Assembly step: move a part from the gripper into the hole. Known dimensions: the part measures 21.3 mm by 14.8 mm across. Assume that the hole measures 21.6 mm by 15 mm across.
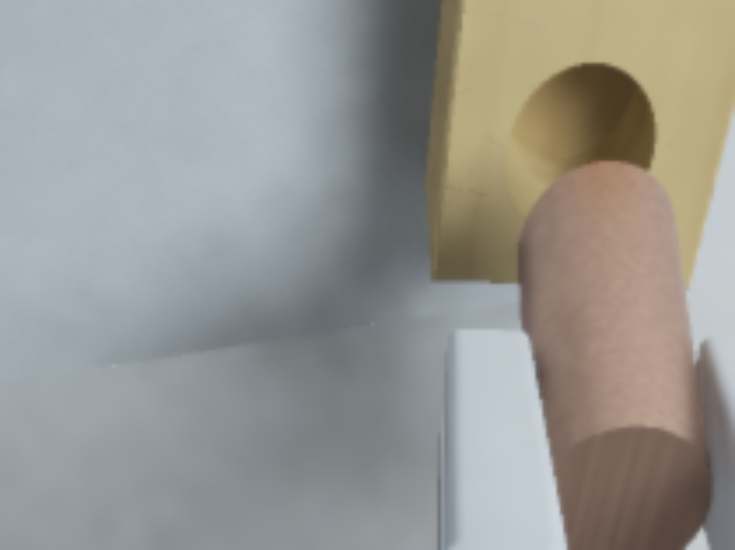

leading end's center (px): (595, 246)
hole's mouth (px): (580, 152)
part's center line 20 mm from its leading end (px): (610, 406)
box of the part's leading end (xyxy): [517, 161, 676, 323]
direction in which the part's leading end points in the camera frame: [0.04, -0.76, 0.64]
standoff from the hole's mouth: 14.6 mm
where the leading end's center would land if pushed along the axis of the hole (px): (580, 152)
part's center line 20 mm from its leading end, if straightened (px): (620, 396)
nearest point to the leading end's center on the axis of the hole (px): (595, 246)
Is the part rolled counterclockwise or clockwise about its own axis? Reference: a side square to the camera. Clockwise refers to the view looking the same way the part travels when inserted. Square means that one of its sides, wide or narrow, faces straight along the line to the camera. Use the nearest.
clockwise
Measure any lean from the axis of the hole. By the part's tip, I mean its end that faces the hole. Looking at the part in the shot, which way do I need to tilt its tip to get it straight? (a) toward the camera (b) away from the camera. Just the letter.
b
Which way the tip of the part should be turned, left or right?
It should be turned to the left.
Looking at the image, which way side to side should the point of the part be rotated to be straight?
Left
